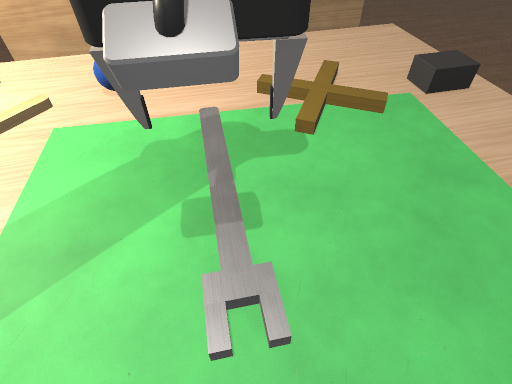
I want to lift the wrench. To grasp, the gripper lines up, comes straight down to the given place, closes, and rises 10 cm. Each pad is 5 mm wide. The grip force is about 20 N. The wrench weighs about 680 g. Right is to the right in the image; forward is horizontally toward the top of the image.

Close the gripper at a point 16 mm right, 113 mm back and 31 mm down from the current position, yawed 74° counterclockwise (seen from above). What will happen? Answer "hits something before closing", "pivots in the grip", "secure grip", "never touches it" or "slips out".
hits something before closing
